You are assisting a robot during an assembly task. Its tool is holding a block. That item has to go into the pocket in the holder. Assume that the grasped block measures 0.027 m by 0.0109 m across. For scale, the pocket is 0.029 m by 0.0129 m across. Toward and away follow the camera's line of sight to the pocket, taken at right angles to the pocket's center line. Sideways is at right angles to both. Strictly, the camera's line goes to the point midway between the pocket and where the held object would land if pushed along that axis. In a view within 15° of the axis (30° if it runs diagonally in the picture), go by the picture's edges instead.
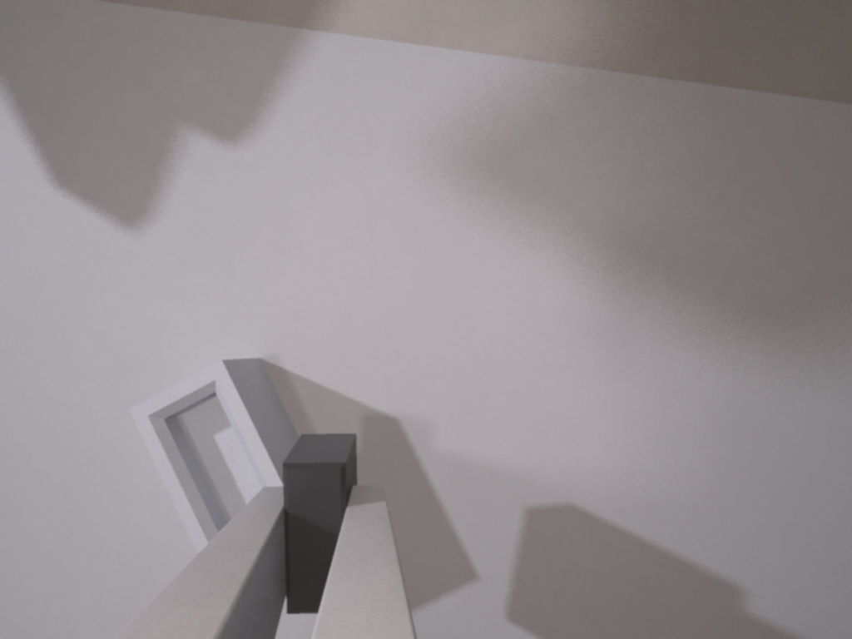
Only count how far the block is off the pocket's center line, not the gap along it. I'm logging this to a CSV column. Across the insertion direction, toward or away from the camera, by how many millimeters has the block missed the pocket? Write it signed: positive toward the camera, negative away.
19.9
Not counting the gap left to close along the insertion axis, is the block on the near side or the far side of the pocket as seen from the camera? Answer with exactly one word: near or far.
near
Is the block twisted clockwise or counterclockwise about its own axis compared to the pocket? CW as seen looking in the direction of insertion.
clockwise
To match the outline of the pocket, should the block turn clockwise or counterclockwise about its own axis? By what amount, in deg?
counterclockwise, 27°
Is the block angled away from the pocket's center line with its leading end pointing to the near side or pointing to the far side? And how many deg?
far side, 3°
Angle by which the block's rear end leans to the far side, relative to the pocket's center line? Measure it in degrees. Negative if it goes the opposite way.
-3
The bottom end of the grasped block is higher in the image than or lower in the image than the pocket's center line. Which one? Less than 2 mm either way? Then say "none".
lower
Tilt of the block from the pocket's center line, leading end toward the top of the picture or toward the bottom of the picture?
up
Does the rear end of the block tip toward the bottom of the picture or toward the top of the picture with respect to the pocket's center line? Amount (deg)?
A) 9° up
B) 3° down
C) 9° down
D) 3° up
C
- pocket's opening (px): (215, 467)
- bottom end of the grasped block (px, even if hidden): (331, 498)
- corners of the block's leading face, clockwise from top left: (307, 437), (352, 436), (354, 558), (310, 558)
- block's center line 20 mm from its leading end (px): (317, 534)
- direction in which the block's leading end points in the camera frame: [0.00, -0.09, 1.00]
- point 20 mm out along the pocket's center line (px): (173, 485)
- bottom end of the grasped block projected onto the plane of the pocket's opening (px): (335, 494)
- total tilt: 10°
